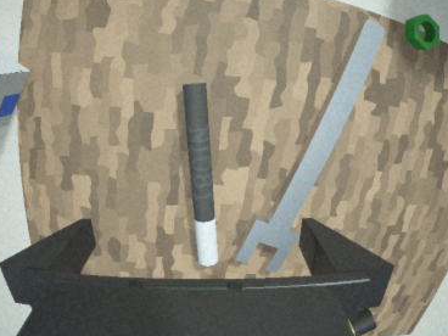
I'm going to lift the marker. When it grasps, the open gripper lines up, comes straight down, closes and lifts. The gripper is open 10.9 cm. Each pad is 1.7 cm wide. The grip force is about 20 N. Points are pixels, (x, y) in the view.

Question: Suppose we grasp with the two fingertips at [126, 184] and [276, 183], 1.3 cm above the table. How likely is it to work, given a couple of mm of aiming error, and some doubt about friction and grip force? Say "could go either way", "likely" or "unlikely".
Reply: could go either way
